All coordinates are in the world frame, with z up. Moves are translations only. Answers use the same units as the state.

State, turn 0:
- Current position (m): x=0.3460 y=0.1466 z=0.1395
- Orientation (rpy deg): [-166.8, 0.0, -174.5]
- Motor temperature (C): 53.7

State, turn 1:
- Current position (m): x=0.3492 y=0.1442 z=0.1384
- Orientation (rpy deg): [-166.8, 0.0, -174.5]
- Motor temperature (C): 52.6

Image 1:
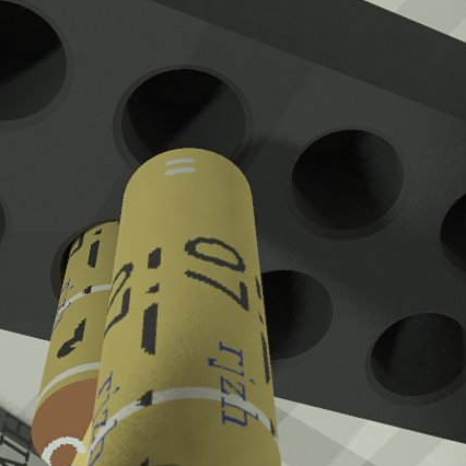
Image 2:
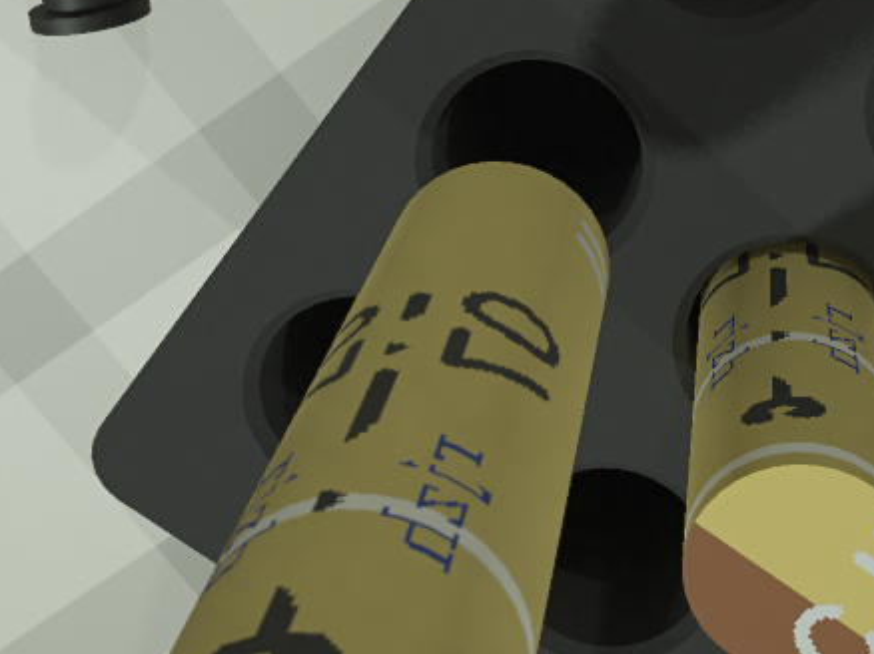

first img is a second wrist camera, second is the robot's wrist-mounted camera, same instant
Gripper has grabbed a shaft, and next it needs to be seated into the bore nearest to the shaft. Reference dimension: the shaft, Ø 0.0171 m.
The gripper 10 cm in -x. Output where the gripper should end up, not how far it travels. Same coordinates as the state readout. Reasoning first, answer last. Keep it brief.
Now at x=0.3492 y=0.1442 z=0.1384
Move by x=-0.1000 y=0.0000 z=0.0000
x: 0.3492 - 0.1000 = 0.2492
y: 0.1442 + 0.0000 = 0.1442
z: 0.1384 + 0.0000 = 0.1384
So: x=0.2492 y=0.1442 z=0.1384
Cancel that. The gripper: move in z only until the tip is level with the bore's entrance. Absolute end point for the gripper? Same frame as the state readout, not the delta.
x=0.3492 y=0.1442 z=0.1143
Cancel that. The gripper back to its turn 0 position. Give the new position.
x=0.3460 y=0.1466 z=0.1395
